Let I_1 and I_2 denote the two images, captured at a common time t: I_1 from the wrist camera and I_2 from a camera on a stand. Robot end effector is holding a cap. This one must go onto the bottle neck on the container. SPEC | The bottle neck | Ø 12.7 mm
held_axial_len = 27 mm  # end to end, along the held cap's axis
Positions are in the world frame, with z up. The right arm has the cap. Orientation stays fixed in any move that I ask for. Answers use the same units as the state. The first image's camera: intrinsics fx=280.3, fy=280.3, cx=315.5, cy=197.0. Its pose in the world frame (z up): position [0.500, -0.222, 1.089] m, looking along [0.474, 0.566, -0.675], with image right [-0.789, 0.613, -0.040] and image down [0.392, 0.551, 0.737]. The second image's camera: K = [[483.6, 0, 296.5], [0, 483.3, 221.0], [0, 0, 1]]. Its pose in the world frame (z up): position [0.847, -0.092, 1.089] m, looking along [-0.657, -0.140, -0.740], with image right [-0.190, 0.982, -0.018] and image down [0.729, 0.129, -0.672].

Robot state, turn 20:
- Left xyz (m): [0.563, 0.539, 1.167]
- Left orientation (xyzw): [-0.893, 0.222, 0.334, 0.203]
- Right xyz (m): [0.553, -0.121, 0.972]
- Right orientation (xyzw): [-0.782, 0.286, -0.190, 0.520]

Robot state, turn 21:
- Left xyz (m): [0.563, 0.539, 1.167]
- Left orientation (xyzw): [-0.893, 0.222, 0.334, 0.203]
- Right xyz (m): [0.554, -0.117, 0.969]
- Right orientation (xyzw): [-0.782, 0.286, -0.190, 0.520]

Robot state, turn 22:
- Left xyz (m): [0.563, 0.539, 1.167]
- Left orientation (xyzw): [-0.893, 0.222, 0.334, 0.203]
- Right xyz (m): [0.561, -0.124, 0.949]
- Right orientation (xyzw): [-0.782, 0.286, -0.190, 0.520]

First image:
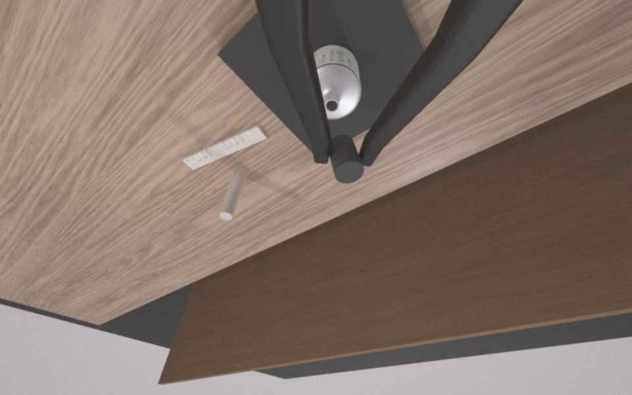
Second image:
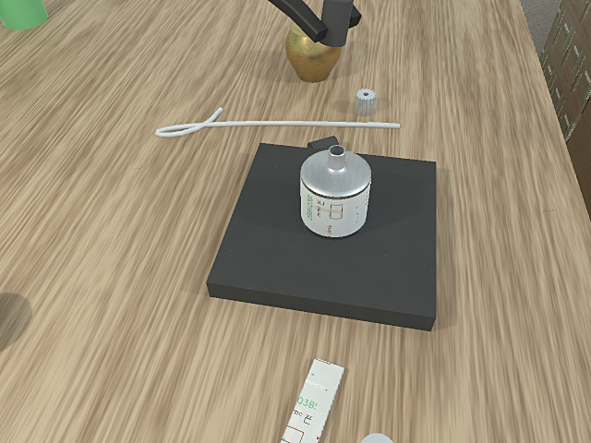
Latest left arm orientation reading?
[-0.893, 0.222, 0.334, 0.203]
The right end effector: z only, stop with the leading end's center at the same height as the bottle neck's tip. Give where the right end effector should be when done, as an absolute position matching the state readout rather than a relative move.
[0.561, -0.124, 0.873]
